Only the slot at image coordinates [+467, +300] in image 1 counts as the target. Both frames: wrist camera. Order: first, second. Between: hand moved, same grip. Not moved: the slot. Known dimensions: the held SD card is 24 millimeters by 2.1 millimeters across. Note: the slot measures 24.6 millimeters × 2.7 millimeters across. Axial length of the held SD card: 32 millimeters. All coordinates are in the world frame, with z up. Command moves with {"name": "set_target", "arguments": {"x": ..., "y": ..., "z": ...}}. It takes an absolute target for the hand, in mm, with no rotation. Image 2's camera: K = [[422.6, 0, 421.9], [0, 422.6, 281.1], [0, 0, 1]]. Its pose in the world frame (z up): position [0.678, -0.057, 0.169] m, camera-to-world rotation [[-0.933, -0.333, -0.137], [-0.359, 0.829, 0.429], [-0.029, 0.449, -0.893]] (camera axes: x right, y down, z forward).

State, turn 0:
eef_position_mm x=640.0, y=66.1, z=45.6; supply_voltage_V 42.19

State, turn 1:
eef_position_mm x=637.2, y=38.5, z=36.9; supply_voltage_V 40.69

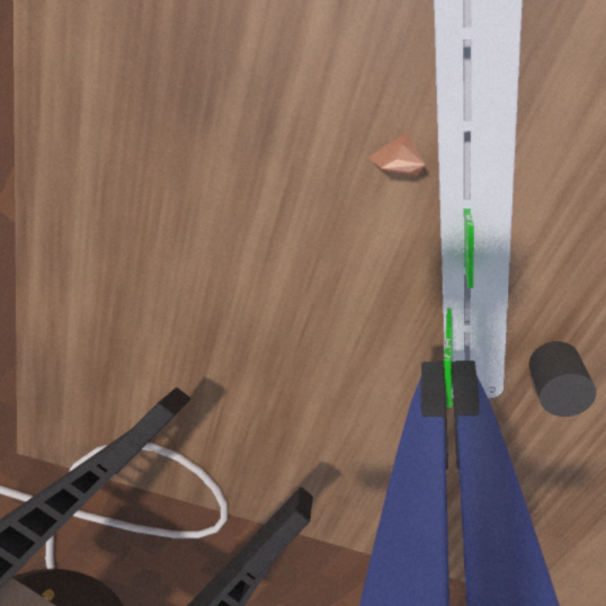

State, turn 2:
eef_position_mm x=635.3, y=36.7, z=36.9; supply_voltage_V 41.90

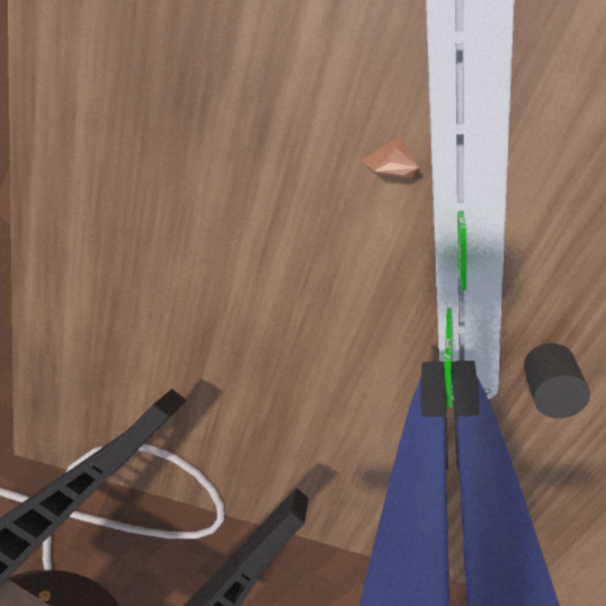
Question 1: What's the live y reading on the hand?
36.7
